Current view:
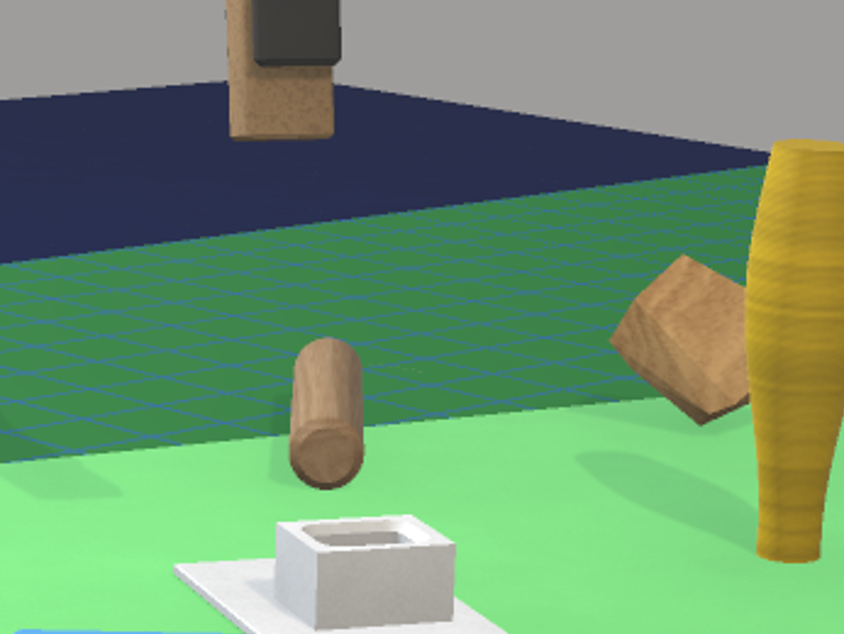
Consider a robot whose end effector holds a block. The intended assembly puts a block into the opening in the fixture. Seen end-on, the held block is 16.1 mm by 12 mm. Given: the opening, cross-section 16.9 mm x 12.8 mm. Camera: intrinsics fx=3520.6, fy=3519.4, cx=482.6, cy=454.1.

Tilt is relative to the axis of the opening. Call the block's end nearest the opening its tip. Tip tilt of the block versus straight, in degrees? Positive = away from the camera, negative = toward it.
-10°

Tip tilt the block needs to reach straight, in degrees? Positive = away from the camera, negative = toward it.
+10°

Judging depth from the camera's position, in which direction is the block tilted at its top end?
Away from the camera's position

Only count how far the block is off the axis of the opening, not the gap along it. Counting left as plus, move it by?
-17 mm

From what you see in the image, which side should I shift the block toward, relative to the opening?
The right

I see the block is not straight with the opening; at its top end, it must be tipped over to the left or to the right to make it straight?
It must be tipped to the right.

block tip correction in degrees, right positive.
-4

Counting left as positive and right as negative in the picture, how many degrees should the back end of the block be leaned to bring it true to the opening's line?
-4°

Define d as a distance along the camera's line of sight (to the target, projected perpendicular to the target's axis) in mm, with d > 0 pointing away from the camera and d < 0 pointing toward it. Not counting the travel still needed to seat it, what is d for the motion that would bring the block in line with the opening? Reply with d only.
-12

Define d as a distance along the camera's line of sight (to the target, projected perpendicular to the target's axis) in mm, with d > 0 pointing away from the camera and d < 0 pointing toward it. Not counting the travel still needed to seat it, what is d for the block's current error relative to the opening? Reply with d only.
12
